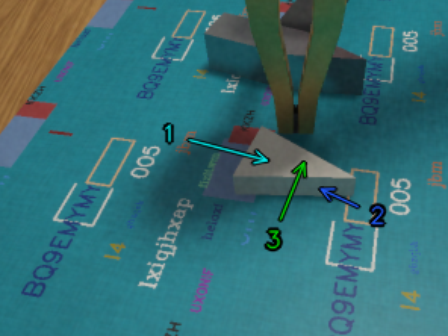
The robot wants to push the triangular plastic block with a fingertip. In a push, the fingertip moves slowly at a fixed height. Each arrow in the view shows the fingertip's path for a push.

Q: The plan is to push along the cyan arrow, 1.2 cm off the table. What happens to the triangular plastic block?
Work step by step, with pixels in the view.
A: The push goes from [188, 139] to [266, 160].
In the view, it goes mostly right.
The center of mass is at [282, 168].
The push's line passes through the center of mass.
Pushing right, through the center of mass, slides it with almost no turn.
Answer: It slides along with almost no turn.
